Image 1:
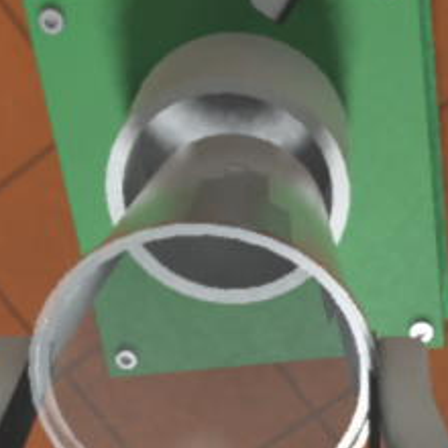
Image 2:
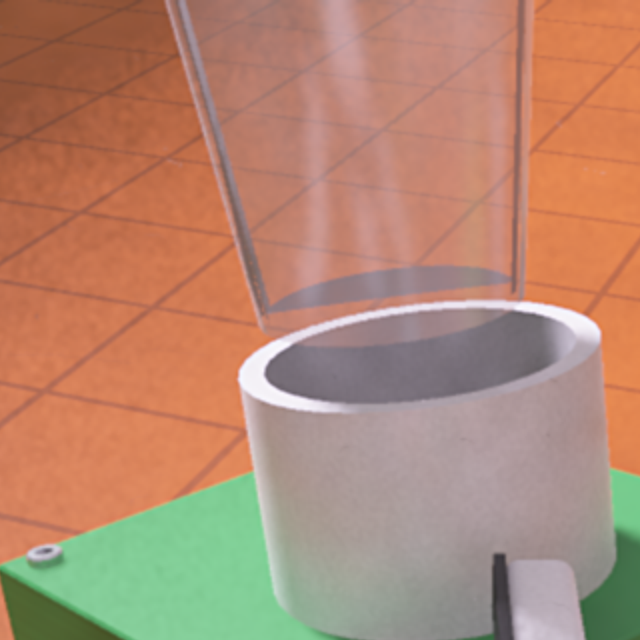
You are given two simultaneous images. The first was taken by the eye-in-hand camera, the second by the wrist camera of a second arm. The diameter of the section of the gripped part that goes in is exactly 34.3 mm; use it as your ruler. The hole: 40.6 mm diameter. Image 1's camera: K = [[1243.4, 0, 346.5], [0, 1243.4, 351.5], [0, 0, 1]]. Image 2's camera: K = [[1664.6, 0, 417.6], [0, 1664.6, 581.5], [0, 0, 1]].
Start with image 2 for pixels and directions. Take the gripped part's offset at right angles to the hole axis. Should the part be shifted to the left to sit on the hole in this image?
No
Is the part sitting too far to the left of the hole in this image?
Yes
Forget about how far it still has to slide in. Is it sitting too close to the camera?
No
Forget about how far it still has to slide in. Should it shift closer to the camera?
Yes
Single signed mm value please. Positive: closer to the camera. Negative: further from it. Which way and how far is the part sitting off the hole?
-1
